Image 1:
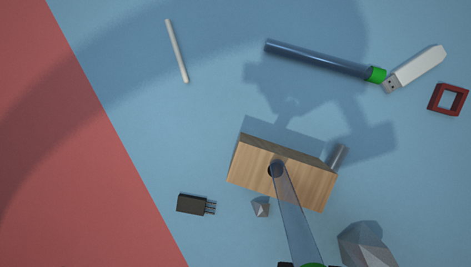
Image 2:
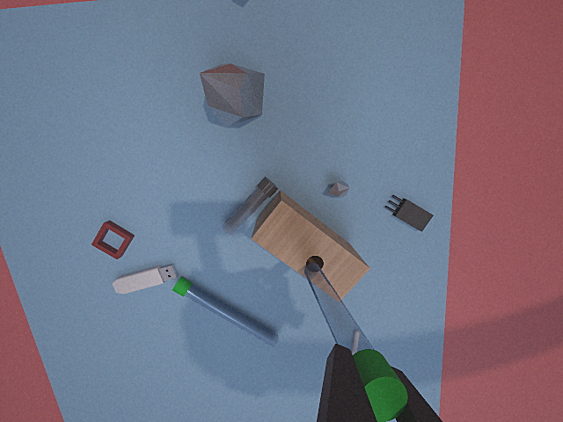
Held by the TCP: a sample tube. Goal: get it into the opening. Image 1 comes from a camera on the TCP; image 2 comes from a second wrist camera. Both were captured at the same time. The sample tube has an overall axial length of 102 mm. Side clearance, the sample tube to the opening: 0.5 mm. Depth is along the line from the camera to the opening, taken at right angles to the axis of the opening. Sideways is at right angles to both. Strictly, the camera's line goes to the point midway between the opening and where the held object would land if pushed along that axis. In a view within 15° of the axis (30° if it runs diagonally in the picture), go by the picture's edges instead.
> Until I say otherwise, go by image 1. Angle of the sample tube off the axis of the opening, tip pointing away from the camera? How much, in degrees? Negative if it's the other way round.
-7
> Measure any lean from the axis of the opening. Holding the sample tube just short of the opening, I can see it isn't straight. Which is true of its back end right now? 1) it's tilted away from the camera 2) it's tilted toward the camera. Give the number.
1
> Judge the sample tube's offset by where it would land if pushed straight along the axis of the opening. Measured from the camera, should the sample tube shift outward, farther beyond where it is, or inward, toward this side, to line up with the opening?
Outward
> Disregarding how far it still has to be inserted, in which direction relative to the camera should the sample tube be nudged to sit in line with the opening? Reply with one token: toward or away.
away
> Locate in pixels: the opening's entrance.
[275, 170]
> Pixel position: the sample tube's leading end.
[276, 165]
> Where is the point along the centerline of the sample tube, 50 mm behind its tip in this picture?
[289, 206]
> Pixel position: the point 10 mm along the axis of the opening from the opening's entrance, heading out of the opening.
[277, 174]
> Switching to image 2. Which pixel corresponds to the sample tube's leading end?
[312, 270]
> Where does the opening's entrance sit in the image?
[314, 263]
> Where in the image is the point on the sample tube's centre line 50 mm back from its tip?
[331, 306]
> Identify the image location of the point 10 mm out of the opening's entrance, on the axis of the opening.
[317, 270]
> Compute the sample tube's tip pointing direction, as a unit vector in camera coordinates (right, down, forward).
[-0.06, -0.10, 0.99]
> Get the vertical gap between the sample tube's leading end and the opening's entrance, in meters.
0.0018 m
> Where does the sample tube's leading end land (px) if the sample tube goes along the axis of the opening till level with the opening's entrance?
[311, 269]
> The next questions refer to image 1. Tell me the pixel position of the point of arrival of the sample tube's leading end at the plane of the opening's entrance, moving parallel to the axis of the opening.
[276, 164]
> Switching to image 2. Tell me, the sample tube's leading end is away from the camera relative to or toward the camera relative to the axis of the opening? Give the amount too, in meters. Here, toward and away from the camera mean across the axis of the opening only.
away, 0.0029 m
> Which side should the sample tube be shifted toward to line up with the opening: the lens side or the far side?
the lens side
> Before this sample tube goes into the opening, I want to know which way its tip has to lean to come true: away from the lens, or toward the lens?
Toward the lens
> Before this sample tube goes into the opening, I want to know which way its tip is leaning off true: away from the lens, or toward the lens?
Away from the lens
